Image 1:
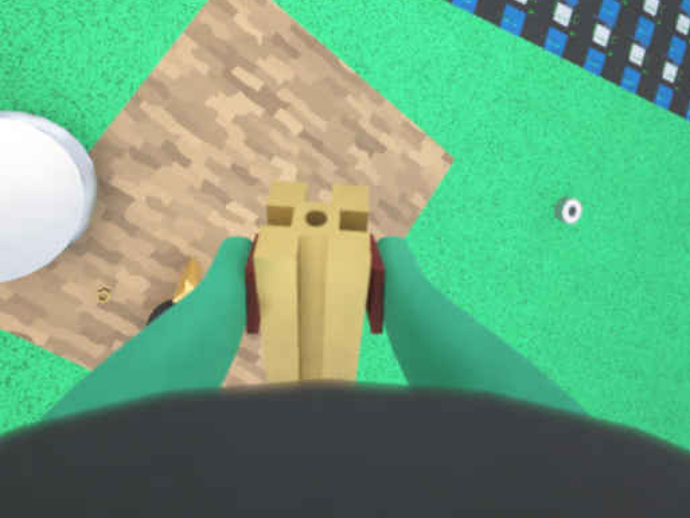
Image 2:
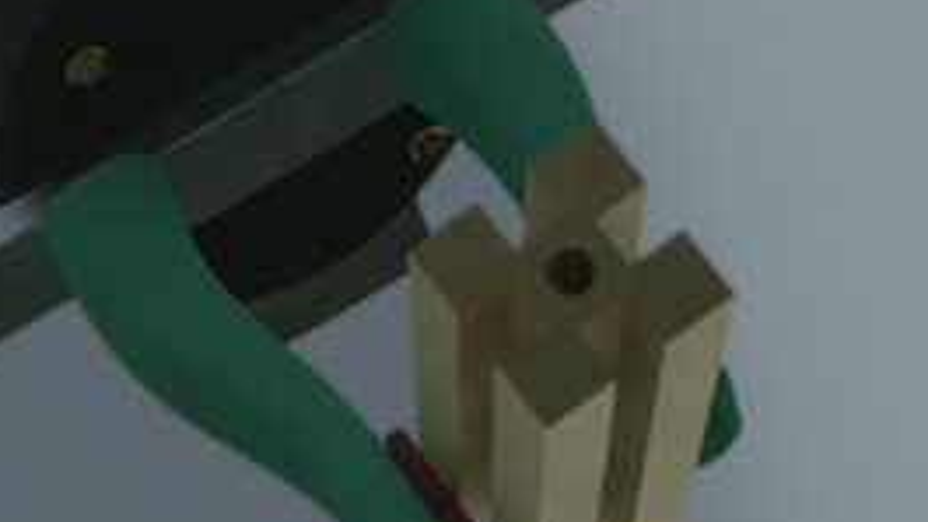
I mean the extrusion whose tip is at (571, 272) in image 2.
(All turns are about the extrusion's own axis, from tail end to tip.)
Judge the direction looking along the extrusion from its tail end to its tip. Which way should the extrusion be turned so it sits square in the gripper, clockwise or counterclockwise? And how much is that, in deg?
Counterclockwise, 5°
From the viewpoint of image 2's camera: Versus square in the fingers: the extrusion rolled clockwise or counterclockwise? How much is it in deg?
Counterclockwise, 5°
